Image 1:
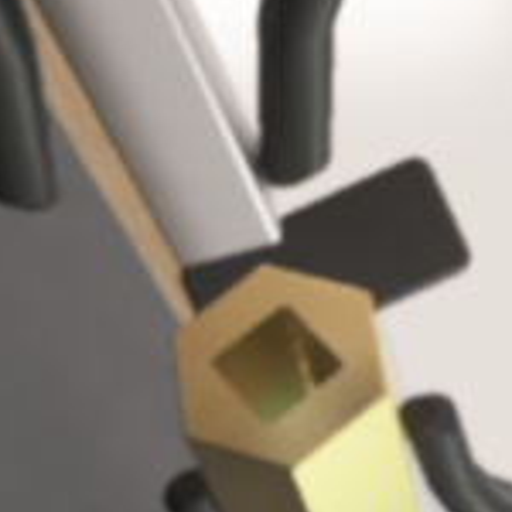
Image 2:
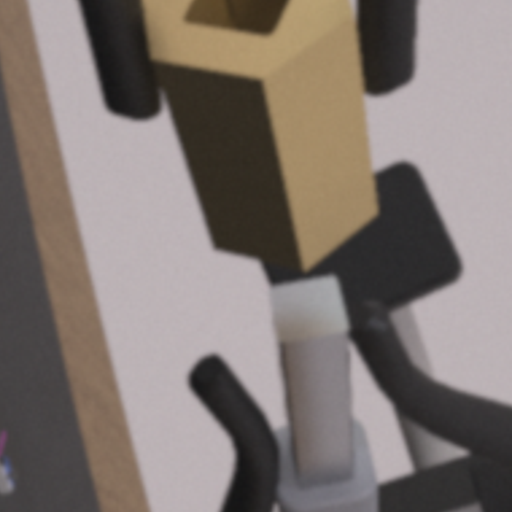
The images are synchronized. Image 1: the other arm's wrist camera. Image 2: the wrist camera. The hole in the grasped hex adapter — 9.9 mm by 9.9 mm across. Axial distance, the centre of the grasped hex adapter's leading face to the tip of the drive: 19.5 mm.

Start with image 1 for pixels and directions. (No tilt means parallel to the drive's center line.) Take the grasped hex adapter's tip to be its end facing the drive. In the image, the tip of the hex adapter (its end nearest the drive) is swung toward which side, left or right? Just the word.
right
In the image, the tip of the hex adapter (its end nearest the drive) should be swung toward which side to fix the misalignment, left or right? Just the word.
left
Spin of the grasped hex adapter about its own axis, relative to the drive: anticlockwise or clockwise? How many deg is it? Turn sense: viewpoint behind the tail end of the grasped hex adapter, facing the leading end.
clockwise, 30°
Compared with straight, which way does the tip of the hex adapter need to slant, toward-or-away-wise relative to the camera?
Away from the camera
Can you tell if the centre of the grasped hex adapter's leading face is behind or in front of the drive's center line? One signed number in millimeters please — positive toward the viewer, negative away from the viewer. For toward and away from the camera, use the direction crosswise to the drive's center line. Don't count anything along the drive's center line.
+3.2
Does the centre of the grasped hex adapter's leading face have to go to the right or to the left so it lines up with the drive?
right
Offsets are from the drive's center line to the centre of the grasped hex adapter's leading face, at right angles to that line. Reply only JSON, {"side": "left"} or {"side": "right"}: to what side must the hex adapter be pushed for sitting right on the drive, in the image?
{"side": "right"}
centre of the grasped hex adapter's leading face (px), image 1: [276, 363]
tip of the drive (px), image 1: [223, 213]
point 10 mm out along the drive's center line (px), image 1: [255, 277]
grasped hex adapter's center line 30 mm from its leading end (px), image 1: [323, 486]
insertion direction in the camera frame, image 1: [-0.30, -0.47, -0.83]
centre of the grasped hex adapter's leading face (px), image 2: [287, 194]
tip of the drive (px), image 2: [307, 308]
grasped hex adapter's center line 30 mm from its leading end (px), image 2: [250, 29]
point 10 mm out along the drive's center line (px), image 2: [303, 262]
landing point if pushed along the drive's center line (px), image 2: [296, 289]
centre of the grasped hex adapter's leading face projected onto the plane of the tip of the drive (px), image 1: [217, 246]
